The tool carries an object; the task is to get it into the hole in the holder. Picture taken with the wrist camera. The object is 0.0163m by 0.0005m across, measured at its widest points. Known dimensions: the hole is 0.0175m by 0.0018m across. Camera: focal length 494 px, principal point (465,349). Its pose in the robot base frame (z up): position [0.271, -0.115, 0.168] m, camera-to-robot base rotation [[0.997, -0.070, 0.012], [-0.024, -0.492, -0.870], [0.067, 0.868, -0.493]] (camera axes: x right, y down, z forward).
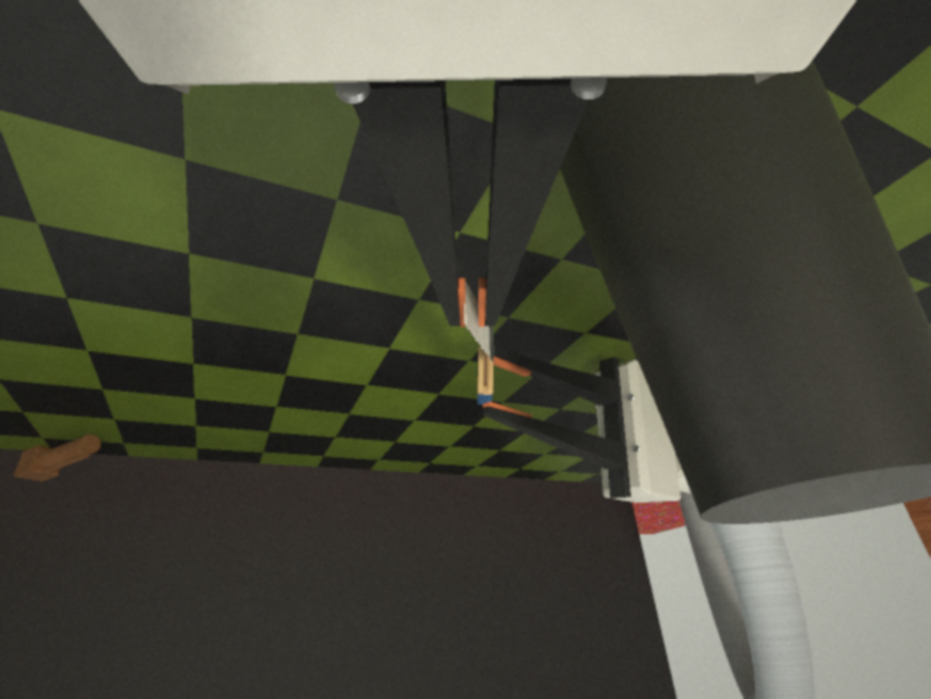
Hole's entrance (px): (485,368)
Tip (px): (492,345)
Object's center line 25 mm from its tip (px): (482,329)
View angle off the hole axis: 20°
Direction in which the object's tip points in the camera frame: [0.22, 0.25, 0.94]
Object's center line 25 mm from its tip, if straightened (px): (495,321)
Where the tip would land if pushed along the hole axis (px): (491,355)

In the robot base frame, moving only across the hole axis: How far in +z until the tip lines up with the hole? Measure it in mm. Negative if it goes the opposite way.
6.0

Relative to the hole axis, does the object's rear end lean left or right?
Left

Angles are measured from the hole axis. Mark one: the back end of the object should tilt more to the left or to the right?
right

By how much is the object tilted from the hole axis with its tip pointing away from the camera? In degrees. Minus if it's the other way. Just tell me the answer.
9

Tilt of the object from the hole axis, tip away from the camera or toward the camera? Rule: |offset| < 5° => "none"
Away

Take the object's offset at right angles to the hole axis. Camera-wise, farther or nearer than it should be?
Farther

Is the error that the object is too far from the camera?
Yes

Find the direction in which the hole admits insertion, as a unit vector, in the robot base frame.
[0.00, -0.99, -0.12]

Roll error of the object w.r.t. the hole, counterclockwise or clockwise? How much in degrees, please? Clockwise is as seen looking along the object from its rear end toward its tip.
2° counterclockwise

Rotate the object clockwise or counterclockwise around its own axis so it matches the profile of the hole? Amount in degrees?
2° clockwise
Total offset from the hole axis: 7.0 mm
